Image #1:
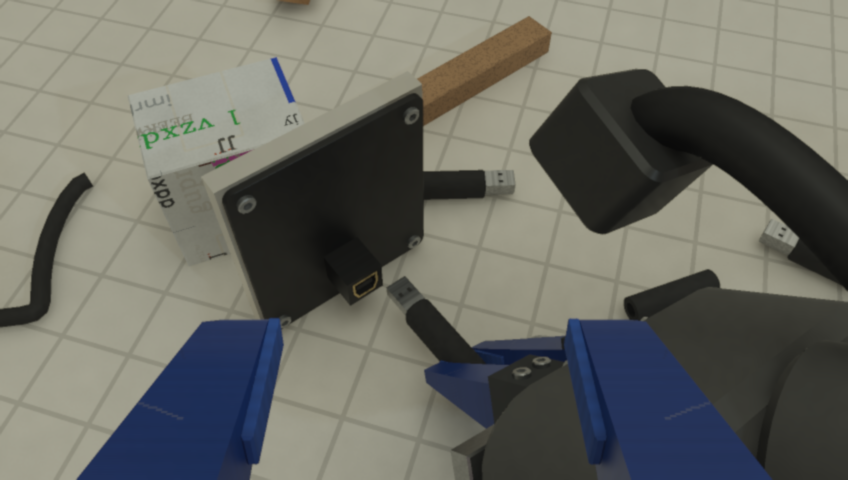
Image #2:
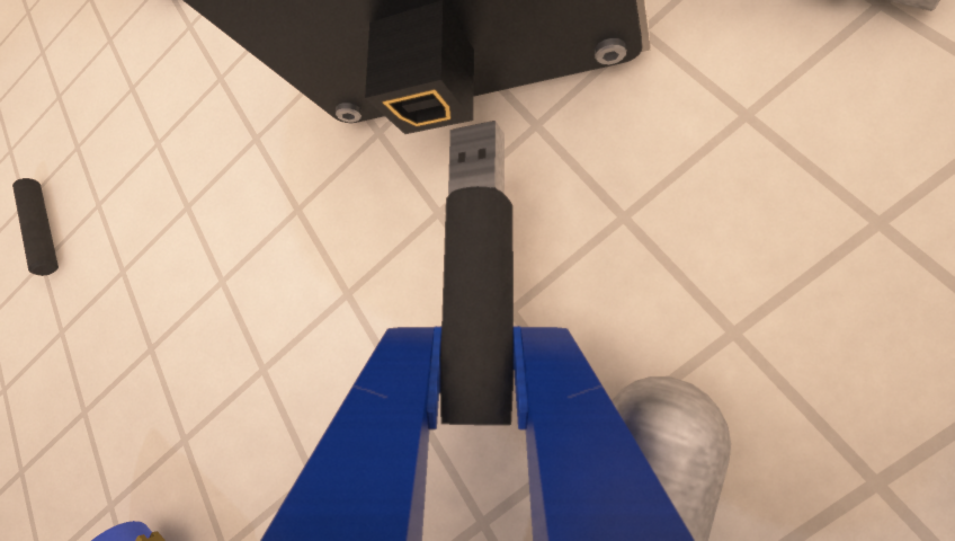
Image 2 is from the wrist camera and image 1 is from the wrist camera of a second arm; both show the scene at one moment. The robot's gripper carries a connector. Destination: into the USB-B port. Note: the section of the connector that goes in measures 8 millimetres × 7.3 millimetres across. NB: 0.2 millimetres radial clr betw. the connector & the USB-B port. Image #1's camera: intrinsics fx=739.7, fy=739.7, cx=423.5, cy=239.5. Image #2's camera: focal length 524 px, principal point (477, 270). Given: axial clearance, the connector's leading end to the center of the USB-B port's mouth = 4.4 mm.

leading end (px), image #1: (395, 287)
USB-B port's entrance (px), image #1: (365, 285)
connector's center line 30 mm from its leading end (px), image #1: (449, 348)
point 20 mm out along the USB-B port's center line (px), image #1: (400, 327)
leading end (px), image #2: (480, 134)
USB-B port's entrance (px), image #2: (421, 109)
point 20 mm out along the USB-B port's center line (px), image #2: (417, 221)
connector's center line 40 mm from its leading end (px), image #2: (477, 375)
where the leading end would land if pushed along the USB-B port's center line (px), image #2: (480, 111)
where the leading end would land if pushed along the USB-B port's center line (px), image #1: (388, 278)

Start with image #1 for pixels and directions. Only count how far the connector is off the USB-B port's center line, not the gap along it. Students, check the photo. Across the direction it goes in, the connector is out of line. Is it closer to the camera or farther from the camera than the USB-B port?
Farther

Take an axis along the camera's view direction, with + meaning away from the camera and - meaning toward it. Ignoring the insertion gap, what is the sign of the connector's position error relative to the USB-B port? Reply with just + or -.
+

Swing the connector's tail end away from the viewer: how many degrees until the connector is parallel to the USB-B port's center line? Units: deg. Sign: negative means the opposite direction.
2
